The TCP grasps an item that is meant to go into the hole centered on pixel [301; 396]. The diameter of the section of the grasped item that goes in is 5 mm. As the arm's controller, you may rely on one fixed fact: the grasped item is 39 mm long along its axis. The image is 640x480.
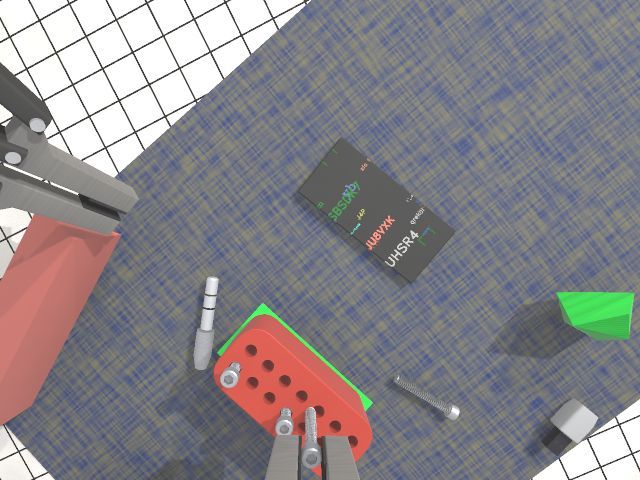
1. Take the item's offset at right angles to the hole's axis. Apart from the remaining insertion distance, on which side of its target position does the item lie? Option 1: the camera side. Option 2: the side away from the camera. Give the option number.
2

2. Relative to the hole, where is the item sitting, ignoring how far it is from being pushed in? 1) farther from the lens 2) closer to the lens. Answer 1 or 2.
1

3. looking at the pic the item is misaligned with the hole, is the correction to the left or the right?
to the left

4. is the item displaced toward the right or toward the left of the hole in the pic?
toward the right
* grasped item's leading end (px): (310, 411)
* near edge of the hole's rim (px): (301, 390)
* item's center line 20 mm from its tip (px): (311, 433)
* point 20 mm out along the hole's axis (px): (300, 415)
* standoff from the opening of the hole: 0.2 mm
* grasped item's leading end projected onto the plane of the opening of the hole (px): (310, 411)
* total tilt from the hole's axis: 0.2°
